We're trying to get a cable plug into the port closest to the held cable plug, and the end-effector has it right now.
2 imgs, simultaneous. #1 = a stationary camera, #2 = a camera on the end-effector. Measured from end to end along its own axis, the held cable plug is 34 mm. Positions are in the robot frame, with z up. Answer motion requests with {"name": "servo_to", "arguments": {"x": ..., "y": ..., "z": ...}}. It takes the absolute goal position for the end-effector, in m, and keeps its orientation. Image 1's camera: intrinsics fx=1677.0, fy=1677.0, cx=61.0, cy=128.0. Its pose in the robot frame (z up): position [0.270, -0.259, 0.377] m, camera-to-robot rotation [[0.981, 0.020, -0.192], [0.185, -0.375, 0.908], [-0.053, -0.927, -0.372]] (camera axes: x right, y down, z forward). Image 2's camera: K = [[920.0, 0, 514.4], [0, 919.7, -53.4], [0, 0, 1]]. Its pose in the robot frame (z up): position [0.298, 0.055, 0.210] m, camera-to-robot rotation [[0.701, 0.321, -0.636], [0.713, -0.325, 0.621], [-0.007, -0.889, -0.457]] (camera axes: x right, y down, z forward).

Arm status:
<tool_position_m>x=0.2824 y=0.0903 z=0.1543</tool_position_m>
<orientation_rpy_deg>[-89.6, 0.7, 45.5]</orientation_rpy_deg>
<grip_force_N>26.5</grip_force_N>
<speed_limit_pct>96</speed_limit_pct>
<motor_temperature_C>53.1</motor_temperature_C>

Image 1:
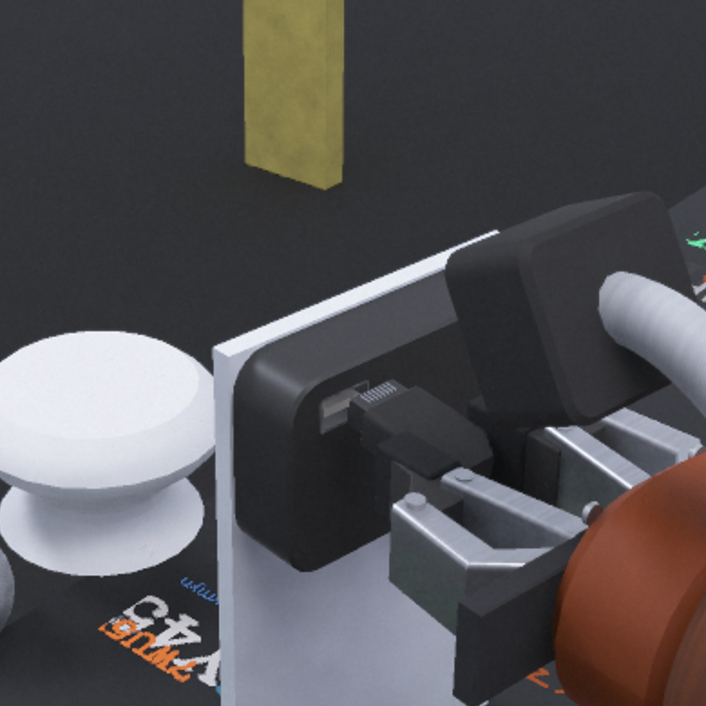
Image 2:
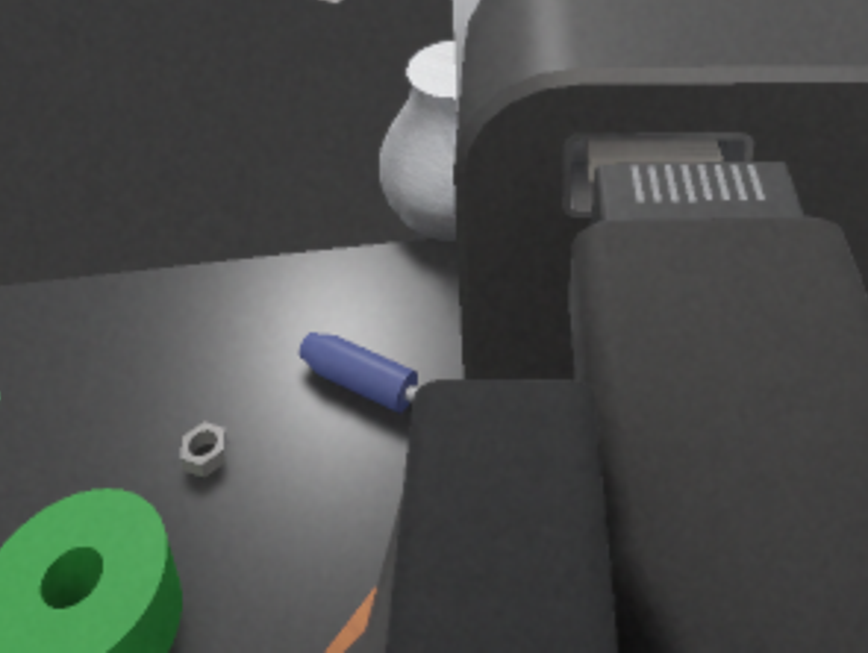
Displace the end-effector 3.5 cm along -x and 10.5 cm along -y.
{"name": "servo_to", "arguments": {"x": 0.2474, "y": -0.0147, "z": 0.1543}}
